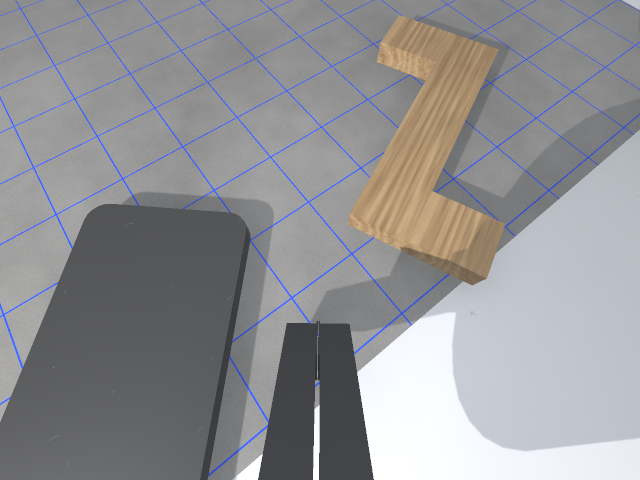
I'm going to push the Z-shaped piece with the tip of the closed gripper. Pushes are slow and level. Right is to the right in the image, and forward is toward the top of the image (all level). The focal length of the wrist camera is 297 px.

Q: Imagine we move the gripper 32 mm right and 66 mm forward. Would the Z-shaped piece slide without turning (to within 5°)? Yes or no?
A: Yes

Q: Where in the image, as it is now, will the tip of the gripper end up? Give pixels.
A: (384, 186)

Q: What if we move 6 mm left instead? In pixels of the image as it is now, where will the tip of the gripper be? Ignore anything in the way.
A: (301, 332)

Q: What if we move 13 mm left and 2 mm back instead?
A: (285, 337)

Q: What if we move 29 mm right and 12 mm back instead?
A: (395, 365)

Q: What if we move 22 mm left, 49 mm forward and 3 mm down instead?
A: (269, 221)
